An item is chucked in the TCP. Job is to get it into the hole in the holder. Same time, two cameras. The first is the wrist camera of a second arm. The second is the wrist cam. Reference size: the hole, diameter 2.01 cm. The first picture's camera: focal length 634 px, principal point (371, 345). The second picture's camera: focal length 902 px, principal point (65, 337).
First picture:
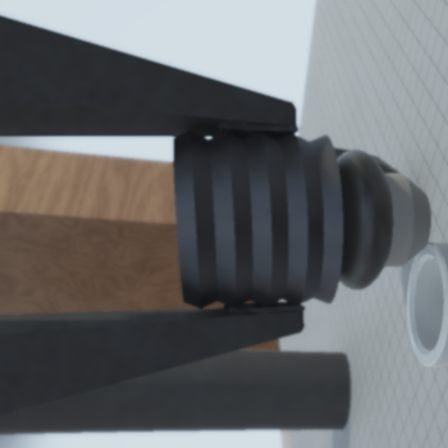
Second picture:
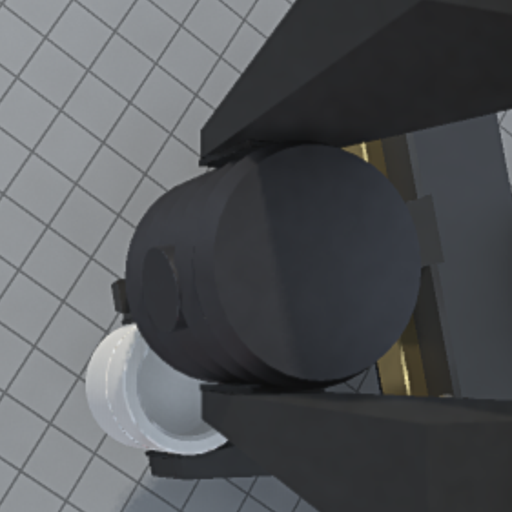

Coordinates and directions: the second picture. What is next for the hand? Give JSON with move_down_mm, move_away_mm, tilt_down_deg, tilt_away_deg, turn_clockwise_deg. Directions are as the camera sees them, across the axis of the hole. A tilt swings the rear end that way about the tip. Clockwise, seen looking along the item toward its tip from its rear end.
{"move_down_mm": 18.4, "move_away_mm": 0.7, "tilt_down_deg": -3, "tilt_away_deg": 0, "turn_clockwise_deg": 0}

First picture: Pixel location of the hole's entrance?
(425, 304)

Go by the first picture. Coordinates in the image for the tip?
(421, 220)

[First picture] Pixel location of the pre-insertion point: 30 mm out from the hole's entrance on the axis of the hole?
(287, 303)

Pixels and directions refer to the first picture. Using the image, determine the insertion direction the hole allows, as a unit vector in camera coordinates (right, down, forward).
[0.97, -0.01, 0.26]

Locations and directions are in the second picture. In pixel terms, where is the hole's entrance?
(190, 383)

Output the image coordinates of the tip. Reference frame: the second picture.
(172, 287)

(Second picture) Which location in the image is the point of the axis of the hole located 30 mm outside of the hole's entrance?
(269, 380)

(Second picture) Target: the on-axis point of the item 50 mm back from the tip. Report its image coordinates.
(317, 263)

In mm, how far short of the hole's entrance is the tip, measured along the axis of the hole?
0 mm

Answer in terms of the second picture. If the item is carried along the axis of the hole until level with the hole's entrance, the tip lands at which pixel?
(171, 288)

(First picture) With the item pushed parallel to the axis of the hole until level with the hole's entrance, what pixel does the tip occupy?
(423, 220)

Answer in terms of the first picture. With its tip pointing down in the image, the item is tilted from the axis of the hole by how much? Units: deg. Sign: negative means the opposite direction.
-3

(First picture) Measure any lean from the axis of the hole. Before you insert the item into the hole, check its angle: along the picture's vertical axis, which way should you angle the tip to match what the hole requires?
Down
